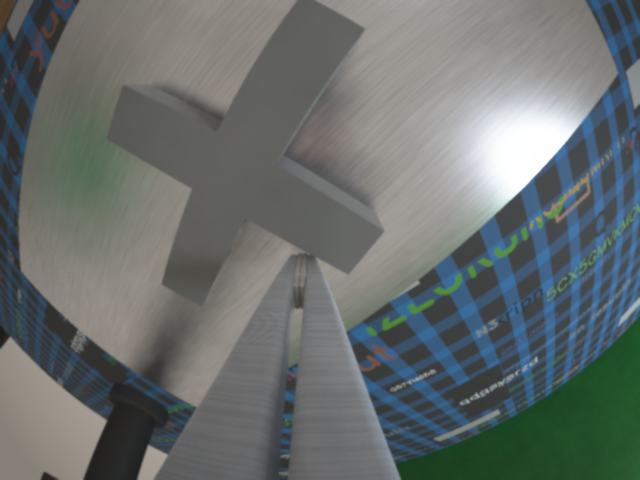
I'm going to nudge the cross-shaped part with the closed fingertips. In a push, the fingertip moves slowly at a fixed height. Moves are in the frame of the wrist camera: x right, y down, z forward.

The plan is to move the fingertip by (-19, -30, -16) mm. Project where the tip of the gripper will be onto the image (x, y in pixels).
(258, 200)

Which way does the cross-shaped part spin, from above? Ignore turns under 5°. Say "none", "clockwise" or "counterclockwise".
counterclockwise

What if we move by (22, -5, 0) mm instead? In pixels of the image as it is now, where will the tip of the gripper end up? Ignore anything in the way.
(348, 254)

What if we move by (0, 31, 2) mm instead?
(304, 322)

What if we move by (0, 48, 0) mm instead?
(304, 353)

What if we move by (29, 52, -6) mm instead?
(361, 364)
